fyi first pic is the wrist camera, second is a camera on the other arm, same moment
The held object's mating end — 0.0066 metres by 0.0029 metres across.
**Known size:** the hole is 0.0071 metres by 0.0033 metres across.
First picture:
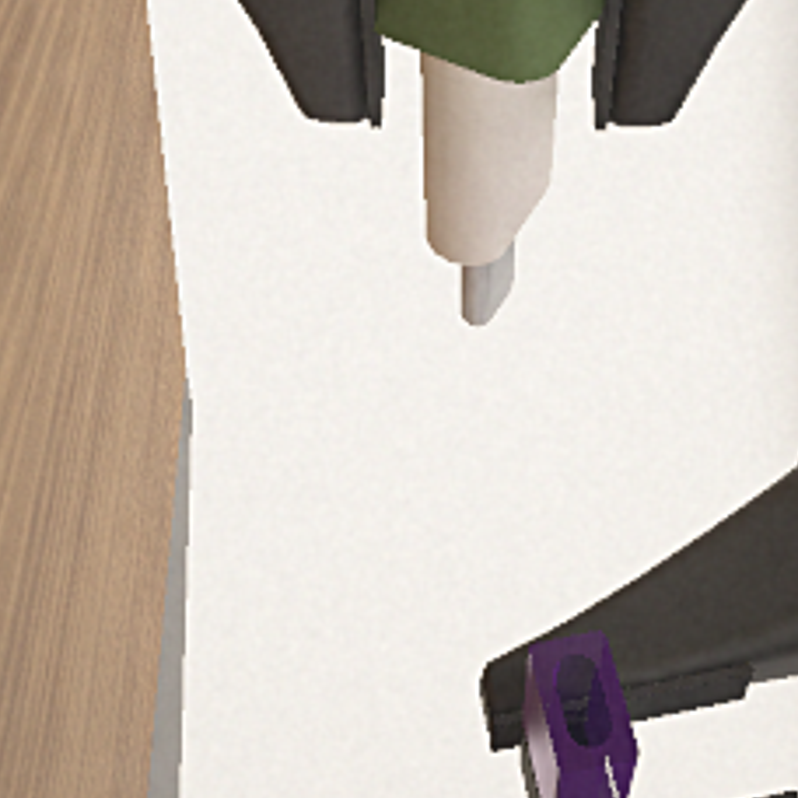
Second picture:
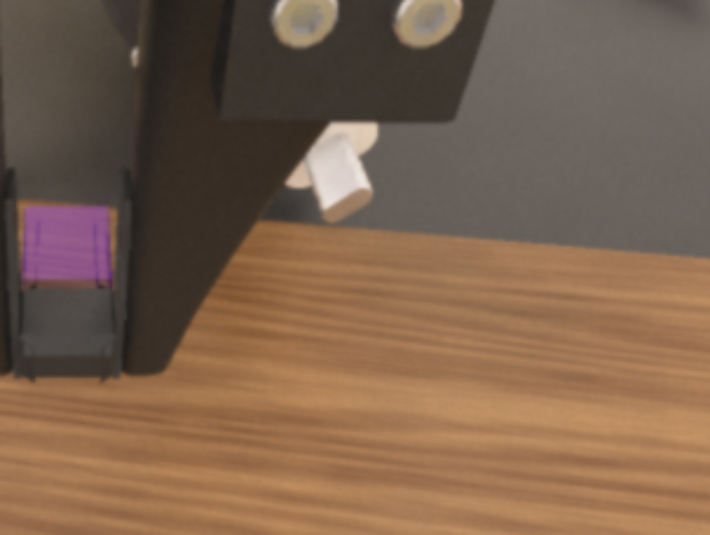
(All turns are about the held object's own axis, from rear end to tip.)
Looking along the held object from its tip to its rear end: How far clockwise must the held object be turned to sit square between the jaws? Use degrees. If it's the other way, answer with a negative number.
+28
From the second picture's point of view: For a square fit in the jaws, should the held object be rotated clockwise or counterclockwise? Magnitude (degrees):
28° clockwise
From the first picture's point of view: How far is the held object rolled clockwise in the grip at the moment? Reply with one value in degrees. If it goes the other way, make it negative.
+28
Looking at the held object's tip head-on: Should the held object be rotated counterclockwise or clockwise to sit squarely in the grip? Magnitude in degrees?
28° clockwise
